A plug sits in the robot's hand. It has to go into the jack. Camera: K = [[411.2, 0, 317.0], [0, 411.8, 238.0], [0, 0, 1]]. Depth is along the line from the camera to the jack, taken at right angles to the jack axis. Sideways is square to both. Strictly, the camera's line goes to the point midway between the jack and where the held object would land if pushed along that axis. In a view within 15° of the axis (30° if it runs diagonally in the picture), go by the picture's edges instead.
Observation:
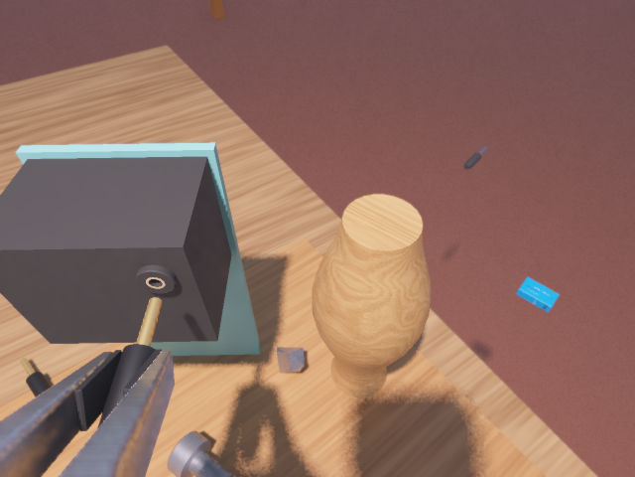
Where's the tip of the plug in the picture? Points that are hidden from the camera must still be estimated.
(156, 299)
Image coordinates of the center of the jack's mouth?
(155, 283)
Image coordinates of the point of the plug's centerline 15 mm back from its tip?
(143, 342)
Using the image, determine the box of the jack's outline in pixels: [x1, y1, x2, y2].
[148, 279, 162, 287]
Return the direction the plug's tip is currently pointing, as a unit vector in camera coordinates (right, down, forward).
[-0.02, -0.74, 0.67]
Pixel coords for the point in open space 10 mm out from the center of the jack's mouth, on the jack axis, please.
(147, 308)
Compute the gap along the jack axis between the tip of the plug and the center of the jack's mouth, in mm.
7.2
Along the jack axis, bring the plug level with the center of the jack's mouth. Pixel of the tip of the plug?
(161, 281)
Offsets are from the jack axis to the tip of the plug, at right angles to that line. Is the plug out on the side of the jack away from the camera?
No
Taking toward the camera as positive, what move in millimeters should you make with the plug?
-1.8 mm
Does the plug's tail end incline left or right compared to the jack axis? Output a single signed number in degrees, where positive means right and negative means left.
0
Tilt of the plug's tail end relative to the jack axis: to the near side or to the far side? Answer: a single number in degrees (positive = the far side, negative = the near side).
0
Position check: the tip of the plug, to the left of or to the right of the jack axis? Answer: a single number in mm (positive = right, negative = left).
1.7
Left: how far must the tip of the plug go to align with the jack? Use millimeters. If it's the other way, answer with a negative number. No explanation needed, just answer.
1.7
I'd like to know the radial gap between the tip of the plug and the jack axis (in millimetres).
2.5
